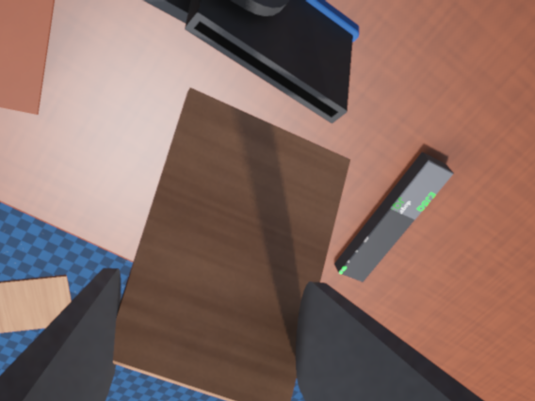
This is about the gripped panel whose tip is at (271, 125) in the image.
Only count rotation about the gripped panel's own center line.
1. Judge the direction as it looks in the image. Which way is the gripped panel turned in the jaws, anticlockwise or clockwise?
clockwise
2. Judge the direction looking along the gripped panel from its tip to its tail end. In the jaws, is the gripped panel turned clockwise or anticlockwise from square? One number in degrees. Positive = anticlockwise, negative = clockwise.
15
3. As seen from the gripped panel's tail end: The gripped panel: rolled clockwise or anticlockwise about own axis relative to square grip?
clockwise
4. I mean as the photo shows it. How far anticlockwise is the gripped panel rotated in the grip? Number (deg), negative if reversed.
-15
